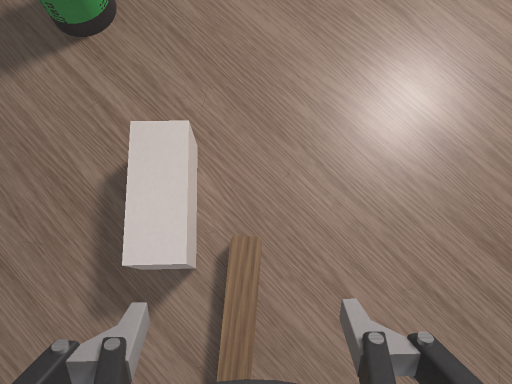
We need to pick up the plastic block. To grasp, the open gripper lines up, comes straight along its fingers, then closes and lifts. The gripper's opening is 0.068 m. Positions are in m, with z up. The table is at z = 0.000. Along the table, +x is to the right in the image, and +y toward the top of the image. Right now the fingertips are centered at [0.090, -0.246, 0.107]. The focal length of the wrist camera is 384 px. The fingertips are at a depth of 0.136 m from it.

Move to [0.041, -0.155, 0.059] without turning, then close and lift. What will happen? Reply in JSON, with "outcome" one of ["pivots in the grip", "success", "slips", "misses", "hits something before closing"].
{"outcome": "misses"}

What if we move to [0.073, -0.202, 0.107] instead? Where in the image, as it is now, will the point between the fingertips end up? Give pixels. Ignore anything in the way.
[201, 191]

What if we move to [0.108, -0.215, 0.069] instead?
[282, 238]
